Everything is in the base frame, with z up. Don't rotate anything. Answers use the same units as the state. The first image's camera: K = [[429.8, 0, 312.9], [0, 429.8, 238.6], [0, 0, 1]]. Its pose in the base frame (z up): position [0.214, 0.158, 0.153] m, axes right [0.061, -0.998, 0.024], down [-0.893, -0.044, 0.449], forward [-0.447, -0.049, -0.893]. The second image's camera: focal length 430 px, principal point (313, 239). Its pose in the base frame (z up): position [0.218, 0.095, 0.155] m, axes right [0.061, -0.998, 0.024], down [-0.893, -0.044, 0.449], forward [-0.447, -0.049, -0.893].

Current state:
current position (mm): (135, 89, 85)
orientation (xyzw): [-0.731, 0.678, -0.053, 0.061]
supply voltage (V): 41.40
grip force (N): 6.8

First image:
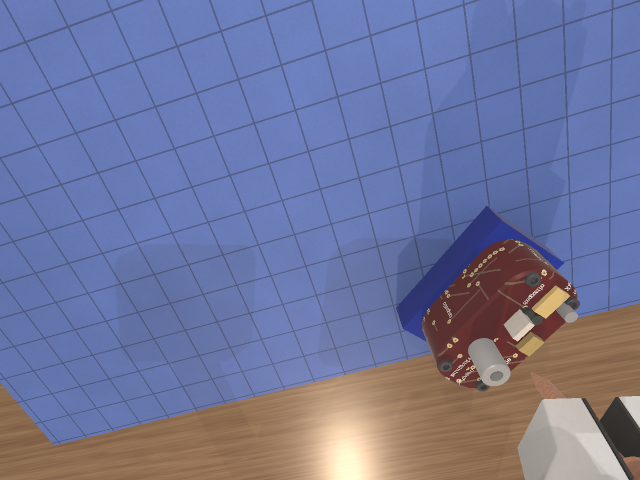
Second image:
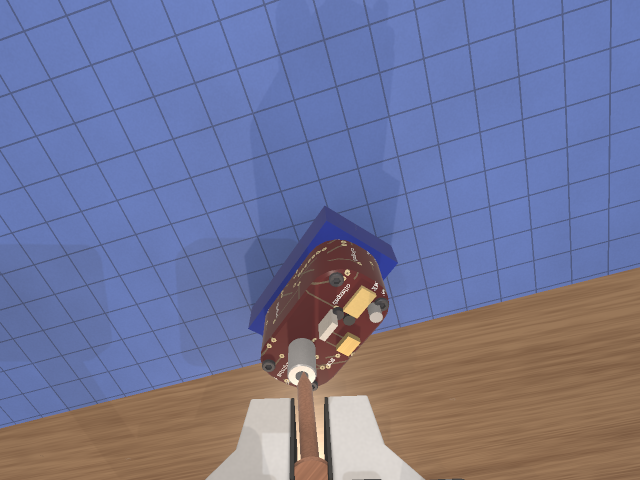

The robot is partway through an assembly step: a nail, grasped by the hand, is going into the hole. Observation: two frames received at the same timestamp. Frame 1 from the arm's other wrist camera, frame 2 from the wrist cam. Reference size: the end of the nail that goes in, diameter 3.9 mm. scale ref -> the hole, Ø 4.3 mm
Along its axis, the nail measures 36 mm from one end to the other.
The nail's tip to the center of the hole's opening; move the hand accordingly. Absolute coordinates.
(119, 89, 70)
